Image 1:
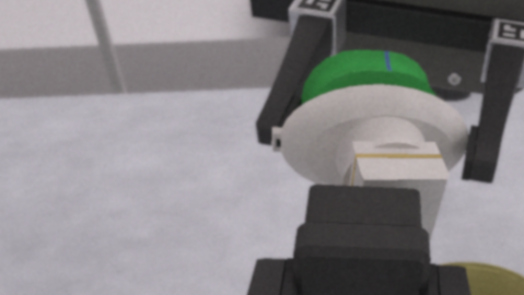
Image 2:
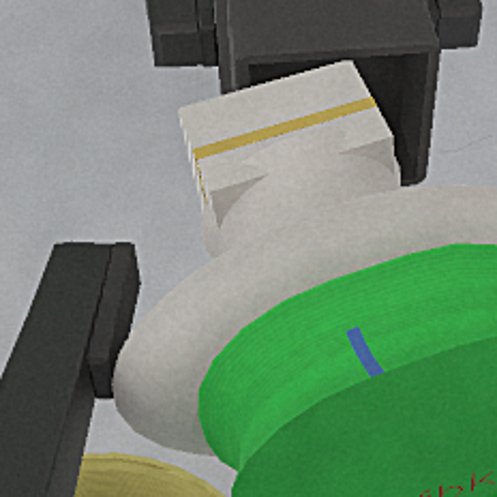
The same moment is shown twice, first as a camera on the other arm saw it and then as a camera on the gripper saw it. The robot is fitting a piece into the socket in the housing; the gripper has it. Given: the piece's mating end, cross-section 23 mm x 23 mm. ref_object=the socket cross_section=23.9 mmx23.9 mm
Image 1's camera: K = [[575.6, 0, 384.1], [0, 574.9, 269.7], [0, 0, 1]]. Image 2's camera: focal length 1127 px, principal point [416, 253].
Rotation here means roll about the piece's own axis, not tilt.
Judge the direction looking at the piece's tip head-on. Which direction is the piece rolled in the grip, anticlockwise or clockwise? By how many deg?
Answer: Clockwise, 5°

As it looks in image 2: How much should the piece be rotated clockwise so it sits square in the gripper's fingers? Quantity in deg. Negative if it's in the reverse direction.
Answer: +5

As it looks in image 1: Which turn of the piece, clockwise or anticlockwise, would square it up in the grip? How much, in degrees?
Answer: Anticlockwise, 5°

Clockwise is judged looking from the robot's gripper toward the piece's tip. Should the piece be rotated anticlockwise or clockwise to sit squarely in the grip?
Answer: Clockwise
